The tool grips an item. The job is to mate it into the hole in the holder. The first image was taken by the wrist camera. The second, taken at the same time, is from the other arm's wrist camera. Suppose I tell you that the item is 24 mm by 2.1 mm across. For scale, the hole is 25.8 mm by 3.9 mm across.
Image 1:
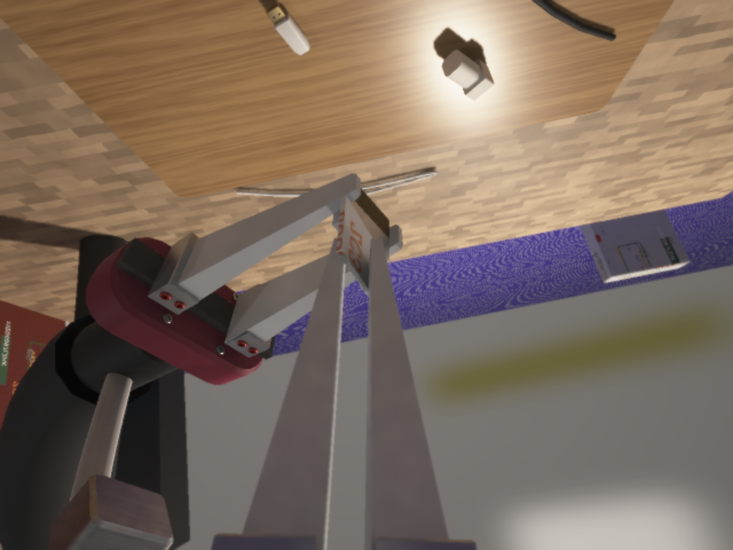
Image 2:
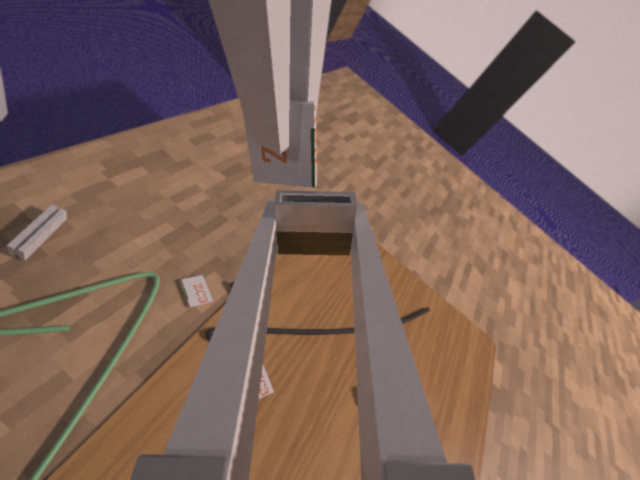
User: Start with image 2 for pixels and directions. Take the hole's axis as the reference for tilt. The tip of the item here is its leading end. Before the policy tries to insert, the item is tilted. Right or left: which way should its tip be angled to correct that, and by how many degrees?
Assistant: Left, 2 degrees
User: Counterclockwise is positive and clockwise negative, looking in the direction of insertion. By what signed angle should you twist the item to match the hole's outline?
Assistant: +10°
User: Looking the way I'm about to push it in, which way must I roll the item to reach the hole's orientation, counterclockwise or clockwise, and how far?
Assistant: Counterclockwise, 10°.
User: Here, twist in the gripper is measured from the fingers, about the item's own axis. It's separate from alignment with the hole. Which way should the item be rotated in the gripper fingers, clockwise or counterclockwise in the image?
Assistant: Clockwise
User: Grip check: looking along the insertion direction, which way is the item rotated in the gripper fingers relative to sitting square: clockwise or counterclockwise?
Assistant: Counterclockwise
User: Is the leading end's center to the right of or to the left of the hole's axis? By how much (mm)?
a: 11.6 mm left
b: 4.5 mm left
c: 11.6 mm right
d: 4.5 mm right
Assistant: a
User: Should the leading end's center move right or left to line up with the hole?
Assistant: Right
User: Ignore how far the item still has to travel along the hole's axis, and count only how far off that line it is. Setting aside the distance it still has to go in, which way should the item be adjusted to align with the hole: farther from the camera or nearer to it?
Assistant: Nearer
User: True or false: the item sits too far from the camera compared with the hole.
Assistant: True
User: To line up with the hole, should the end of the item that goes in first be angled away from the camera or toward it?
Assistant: away
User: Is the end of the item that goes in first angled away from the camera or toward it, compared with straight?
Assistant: toward
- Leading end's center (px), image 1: (358, 219)
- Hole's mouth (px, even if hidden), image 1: (361, 243)
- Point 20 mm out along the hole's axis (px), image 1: (359, 278)
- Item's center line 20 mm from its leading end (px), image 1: (356, 252)
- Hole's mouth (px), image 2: (315, 198)
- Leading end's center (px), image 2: (285, 183)
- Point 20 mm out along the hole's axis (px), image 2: (317, 151)
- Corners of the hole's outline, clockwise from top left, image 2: (281, 193), (350, 195), (351, 202), (280, 200)
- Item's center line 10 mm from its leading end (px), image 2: (283, 160)
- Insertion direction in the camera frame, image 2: [-0.04, 0.69, 0.73]
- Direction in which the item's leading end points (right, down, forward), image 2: [0.00, 0.73, 0.69]
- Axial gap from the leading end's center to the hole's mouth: 0.8 mm
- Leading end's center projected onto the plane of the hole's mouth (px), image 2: (285, 185)
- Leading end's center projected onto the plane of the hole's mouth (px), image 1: (358, 218)
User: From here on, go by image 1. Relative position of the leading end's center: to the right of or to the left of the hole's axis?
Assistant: Left
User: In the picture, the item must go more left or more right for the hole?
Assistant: More right
